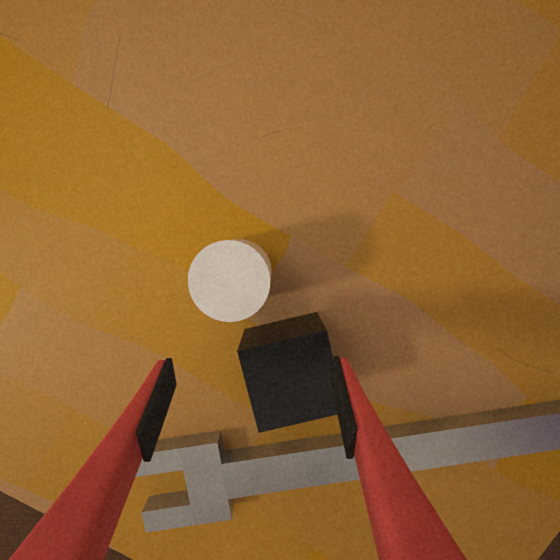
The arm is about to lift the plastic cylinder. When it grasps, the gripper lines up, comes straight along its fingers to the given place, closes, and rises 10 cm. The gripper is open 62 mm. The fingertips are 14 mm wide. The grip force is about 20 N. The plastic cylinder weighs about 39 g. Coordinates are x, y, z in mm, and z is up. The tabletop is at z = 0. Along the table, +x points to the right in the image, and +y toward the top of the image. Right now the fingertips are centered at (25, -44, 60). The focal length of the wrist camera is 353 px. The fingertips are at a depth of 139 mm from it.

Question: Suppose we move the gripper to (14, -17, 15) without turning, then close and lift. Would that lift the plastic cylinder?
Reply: Yes.

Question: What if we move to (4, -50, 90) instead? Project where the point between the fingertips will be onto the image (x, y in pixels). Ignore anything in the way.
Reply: (182, 424)

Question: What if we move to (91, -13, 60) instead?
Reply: (423, 293)
